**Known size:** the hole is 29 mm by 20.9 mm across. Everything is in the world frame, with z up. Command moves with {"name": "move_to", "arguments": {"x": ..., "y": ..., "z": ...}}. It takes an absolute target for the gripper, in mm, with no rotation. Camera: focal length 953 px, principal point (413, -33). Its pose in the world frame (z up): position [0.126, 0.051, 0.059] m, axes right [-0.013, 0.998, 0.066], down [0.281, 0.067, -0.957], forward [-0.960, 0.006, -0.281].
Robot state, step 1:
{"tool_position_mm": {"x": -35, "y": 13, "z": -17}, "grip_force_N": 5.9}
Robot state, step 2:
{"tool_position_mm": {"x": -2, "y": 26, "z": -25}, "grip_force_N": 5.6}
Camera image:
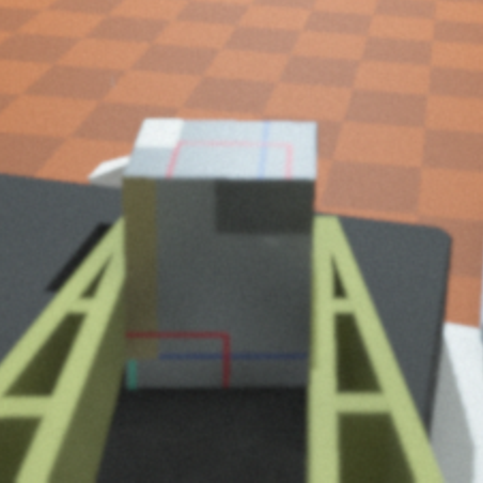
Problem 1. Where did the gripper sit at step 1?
{"x": -35, "y": 13, "z": -17}
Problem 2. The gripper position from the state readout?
{"x": -2, "y": 26, "z": -25}
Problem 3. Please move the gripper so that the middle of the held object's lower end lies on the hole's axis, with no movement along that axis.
{"name": "move_to", "arguments": {"x": -23, "y": 10, "z": -25}}
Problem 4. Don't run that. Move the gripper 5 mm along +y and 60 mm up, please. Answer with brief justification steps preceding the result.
Now at {"x": -2, "y": 26, "z": -25}
Move by {"x": 0, "y": 5, "z": 60}
x: -2 + 0 = -2
y: 26 + 5 = 31
z: -25 + 60 = 35
=> {"name": "move_to", "arguments": {"x": -2, "y": 31, "z": 35}}
